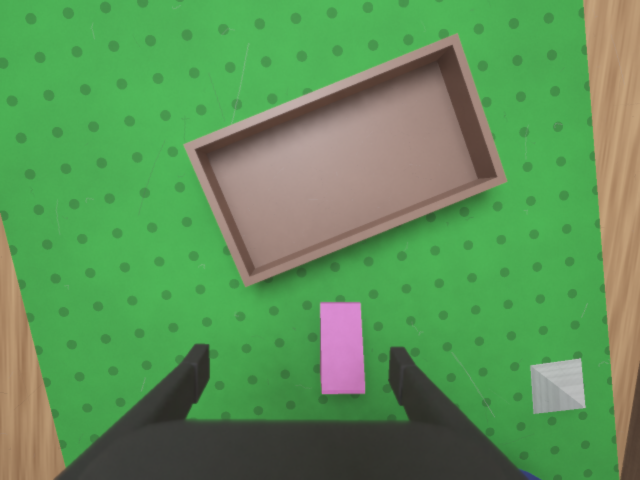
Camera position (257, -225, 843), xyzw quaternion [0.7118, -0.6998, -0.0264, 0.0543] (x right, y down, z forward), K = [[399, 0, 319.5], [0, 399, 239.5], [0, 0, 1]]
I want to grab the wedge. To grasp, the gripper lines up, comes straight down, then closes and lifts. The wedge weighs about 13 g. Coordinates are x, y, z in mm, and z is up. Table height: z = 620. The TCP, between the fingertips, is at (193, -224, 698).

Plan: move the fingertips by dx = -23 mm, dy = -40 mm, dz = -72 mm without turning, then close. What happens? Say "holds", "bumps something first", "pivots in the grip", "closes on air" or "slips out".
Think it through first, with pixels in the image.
Open fingertips: (311, 348) and (430, 350)
Their height above the table: 6 mm
Way in: clear.
The fingers overlap it by 16 mm from their tips.
Width at the pads: 22 mm
Once gripped, the pads press on it head-on.
Weight: about 13 g
Center of mass: (340, 352), 1 mm horizontally from the middle of where it's gripped
The pads can hold that.
Answer: holds
